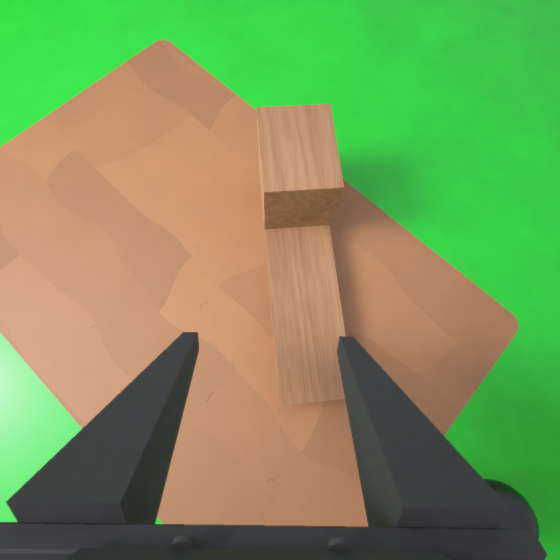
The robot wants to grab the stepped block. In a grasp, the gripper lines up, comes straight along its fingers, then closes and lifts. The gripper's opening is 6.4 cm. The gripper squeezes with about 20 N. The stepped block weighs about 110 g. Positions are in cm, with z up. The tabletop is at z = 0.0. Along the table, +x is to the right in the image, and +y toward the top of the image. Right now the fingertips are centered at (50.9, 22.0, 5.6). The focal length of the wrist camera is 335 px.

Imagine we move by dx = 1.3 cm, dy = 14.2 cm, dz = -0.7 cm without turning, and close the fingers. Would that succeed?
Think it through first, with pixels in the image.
Open fingertips: (240, 103) and (345, 108)
Their height above the table: 4.8 cm
Way in: clear.
The fingers overlap it by 1.6 cm from their tips.
Width at the pads: 4.3 cm
Once gripped, the pads press on it about 5° from head-on.
Weight: about 110 g
Center of mass: (297, 213)
The pads can hold that.
Answer: Yes

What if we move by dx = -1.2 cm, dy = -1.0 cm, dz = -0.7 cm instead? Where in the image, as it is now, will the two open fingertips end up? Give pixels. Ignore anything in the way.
(173, 362) and (309, 366)
